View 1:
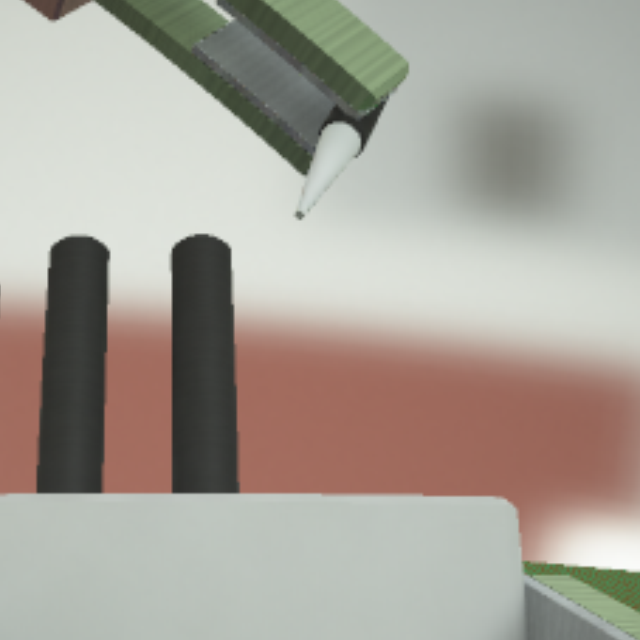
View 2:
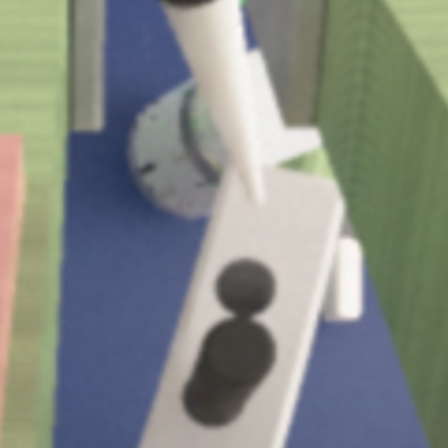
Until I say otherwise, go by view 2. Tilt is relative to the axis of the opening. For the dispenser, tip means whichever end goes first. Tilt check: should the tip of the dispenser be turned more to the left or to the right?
left
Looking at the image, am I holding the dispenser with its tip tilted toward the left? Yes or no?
No
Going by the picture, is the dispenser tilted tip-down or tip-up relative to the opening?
tip-down
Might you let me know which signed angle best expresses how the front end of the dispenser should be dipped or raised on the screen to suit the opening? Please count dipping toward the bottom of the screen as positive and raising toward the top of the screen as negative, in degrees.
-28°
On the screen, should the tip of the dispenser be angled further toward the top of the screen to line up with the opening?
Yes
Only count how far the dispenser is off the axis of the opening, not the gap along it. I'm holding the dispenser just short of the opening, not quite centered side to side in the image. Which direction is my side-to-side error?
Leftward.
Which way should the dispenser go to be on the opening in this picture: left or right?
right
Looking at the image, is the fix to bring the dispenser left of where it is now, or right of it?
The fix is to bring it right.
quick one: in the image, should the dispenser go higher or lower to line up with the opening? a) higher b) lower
a
